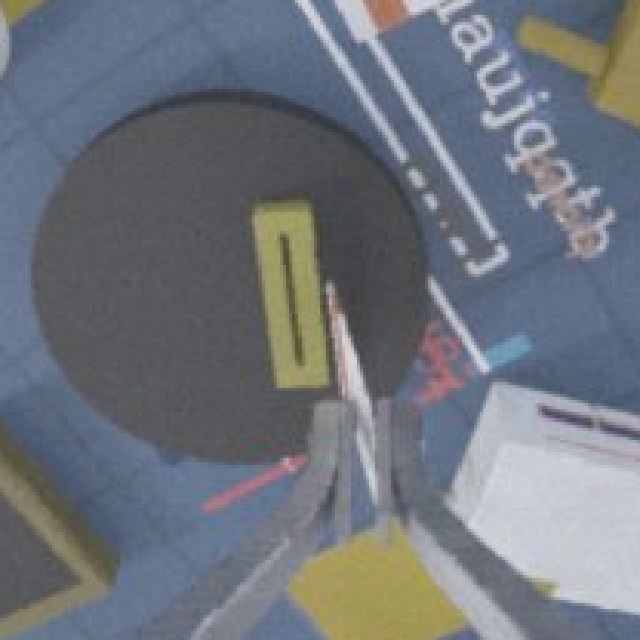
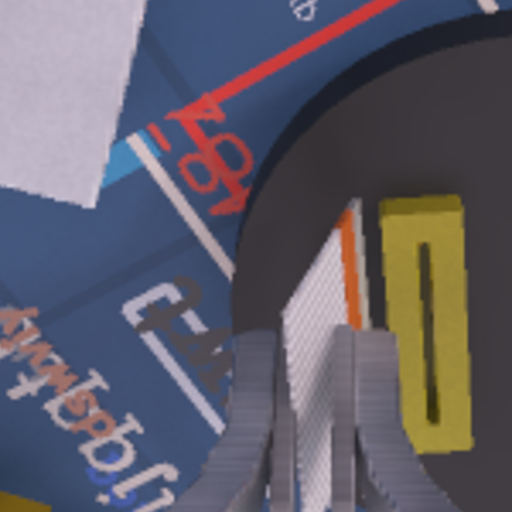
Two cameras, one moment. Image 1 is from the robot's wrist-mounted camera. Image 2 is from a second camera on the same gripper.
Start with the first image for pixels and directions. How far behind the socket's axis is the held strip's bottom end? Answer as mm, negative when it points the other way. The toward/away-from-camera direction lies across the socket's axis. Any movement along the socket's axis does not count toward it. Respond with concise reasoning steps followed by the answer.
The first image: leading end at [337, 341], socket at [292, 302]
The second image: leading end at [364, 301], socket at [428, 338]
Let g be the gap along the axis, d the offset away from the first image's camera, and s the offset to the right in the first image
s ≈ 8.5 mm
In the first image it looks 5.4 mm out along the axis: 0.46 g + 0.89 d - 0.04 s = 5.4
In the second image it looks -4.9 mm out along the axis: 0.54 g - 0.82 d - 0.19 s = -4.9
Solving: g = 2.1 mm, d = 5.4 mm
Answer: 5.4
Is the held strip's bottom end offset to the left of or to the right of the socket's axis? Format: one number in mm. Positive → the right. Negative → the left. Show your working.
Leading end at [337, 341], socket at [292, 302]
Gap along the axis ≈ 2.1 mm
Pushed straight in, it lands at [337, 335]
Its miss has a component of 49.3 px to the right
Scale that way ≈ 5.77 px/mm
Offset = 49.3 / 5.77 = 8.5 mm
Answer: 8.5
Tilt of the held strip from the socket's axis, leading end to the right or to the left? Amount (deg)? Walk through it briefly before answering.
Leading end at [337, 341]
30 mm back along its center line: [373, 456]
If it were straight, that would be at [330, 438]
The difference has a component of 45.5 px to the right
At about 6.63 px/mm, that's 45.5 / 6.63 = 6.9 mm
Its tail end leans asin(6.9 / 30) = 13° that way, so its leading end points to the left
Answer: Left, 13 degrees
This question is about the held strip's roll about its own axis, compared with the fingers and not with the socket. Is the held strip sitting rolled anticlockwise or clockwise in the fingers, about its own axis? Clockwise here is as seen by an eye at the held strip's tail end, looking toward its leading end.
Anticlockwise
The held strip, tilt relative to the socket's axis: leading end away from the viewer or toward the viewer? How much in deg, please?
Toward, 6 degrees
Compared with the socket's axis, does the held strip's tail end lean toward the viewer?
No
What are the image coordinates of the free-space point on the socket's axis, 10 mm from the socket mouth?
[287, 330]
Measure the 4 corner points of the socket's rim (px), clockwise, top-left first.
[279, 234], [287, 233], [304, 366], [296, 367]
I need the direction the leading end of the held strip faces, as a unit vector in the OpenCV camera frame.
[-0.22, -0.61, 0.76]
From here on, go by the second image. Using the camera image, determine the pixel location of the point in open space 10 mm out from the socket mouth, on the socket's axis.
[432, 385]
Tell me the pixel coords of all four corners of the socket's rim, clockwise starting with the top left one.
[417, 244], [429, 244], [438, 425], [427, 426]
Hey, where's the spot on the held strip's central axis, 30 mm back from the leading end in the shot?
[303, 417]
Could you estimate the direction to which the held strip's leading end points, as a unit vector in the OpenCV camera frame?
[0.21, -0.39, 0.90]
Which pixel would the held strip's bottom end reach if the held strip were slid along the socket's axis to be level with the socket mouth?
[364, 291]
